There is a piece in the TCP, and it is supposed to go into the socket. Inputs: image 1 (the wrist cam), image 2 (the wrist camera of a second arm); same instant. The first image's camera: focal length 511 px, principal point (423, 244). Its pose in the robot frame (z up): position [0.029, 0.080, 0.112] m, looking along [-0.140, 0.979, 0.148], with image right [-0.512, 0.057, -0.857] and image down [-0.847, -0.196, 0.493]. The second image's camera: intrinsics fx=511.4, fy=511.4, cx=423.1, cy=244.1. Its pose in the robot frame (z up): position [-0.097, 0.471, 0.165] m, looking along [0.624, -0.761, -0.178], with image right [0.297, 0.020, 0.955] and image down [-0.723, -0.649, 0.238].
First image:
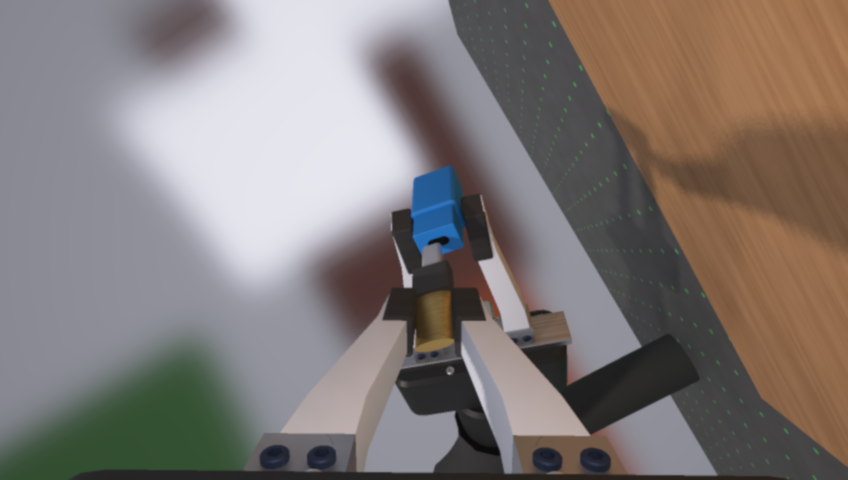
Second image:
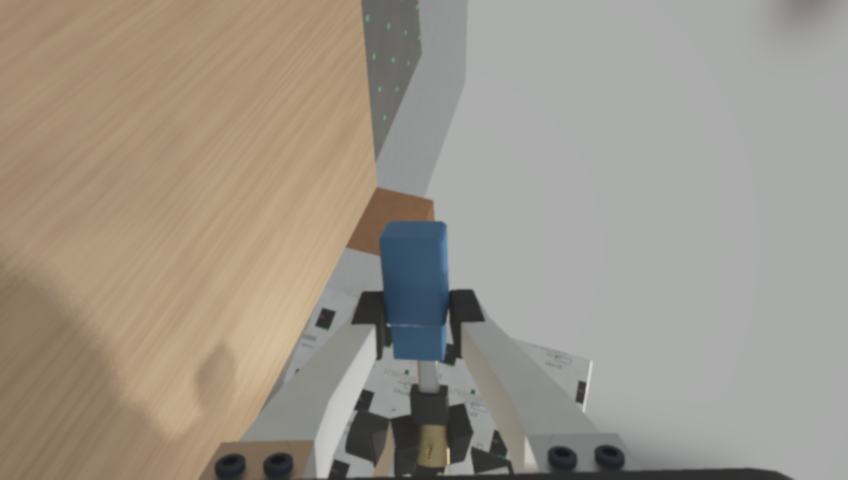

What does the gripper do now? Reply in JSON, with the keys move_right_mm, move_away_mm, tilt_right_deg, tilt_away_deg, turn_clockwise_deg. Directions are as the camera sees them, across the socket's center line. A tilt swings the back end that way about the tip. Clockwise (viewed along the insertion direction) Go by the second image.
{"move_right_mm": -2.5, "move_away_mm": -1.8, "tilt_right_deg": 1, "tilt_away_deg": 4, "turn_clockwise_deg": 0}
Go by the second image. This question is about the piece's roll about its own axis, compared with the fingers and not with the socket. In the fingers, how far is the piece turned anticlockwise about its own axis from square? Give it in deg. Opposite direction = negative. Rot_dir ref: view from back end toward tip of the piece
21.0
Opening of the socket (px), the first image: (438, 242)
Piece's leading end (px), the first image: (431, 247)
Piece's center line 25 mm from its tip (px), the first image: (433, 289)
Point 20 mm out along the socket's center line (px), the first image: (438, 271)
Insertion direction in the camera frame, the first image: [0.02, -0.59, 0.81]
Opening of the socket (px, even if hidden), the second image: (420, 350)
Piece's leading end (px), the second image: (427, 358)
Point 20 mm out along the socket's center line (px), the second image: (423, 391)
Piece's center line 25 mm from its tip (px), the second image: (429, 410)
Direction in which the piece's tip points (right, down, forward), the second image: [-0.04, -0.93, -0.36]
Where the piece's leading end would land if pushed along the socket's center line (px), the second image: (427, 346)
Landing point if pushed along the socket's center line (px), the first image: (432, 239)
